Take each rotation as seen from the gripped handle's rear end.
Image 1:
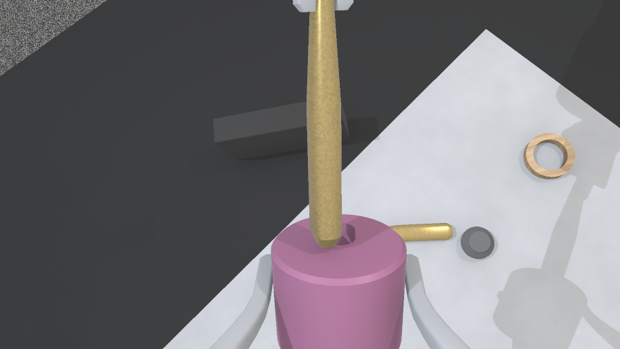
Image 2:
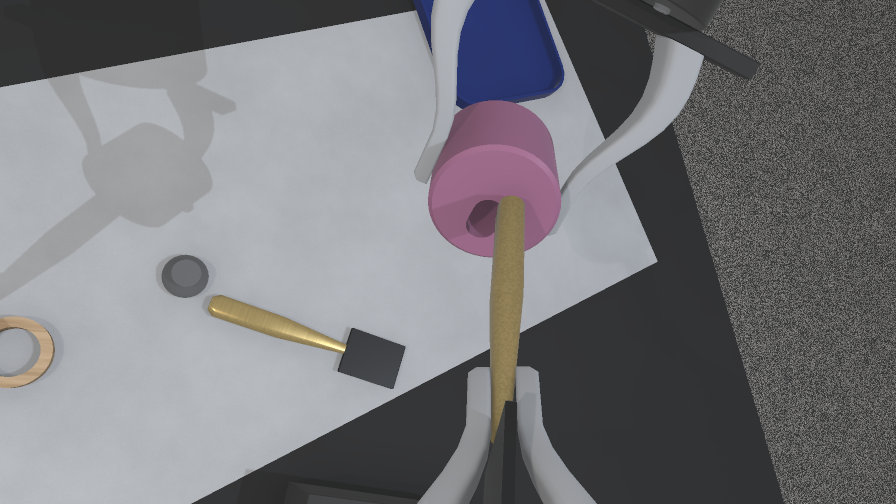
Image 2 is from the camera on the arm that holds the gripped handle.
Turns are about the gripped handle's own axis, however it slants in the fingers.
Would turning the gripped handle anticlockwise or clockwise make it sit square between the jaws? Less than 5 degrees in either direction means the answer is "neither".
Anticlockwise
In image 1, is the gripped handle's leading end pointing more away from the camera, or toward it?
Away
